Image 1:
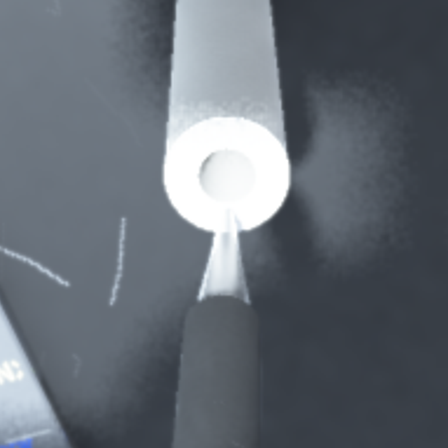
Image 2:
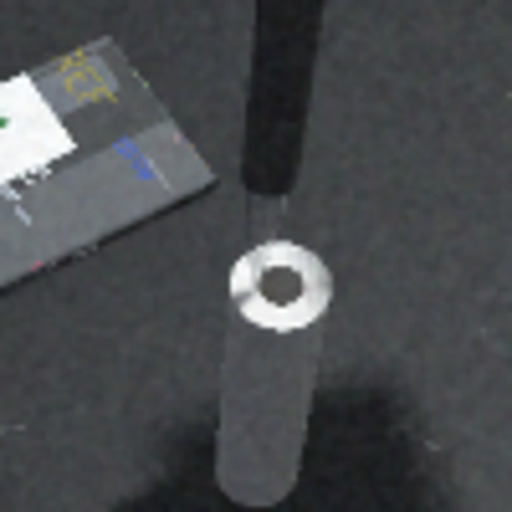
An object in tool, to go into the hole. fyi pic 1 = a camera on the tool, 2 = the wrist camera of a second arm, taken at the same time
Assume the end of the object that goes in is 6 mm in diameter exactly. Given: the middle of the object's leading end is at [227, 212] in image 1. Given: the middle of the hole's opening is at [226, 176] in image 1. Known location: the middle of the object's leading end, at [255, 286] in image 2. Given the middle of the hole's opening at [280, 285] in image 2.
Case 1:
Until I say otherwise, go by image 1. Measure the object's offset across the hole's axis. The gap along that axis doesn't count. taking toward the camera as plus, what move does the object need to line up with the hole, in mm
+4 mm
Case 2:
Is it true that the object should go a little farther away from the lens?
No
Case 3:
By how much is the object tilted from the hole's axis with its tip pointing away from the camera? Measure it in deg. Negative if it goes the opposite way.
1
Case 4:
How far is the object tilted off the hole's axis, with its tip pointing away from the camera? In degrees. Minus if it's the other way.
1
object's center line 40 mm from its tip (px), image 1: [218, 406]
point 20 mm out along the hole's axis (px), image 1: [228, 261]
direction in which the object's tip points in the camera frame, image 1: [0.00, -0.58, 0.81]
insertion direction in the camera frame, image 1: [-0.03, -0.60, 0.80]
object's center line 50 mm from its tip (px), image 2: [285, 50]
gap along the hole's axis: 1 mm
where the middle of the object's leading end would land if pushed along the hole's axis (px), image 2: [254, 291]
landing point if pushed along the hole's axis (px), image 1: [227, 207]
